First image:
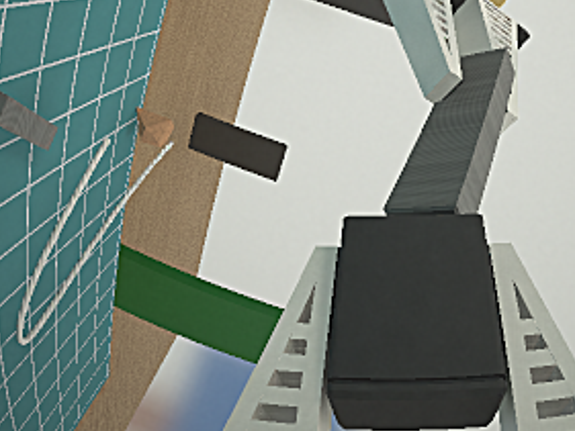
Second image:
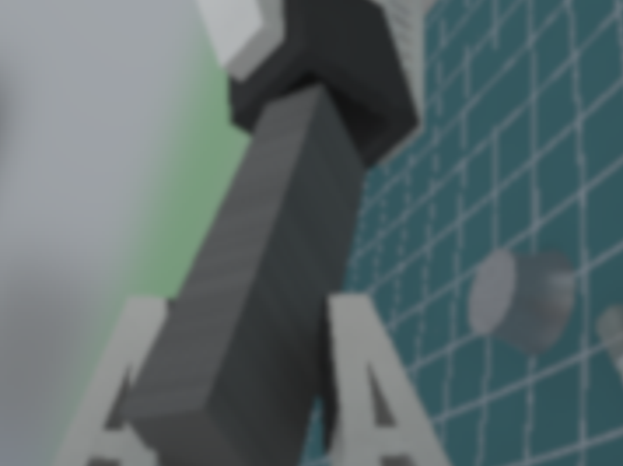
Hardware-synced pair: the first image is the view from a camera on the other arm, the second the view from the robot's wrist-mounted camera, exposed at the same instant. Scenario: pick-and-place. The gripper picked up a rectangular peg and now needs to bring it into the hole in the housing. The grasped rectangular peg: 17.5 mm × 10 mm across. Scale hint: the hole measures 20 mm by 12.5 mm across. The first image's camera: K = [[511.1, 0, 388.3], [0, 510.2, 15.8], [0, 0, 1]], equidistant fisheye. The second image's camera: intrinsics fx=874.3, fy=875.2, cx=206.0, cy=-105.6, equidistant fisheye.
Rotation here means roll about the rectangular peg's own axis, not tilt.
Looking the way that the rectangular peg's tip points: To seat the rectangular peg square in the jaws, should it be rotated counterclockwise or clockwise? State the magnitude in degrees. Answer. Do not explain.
clockwise, 27°

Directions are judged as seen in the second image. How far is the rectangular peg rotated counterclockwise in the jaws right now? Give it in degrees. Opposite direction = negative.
27

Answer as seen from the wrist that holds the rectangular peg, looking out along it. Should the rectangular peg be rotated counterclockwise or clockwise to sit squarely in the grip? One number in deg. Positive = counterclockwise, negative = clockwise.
-27

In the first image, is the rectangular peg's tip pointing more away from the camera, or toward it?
toward
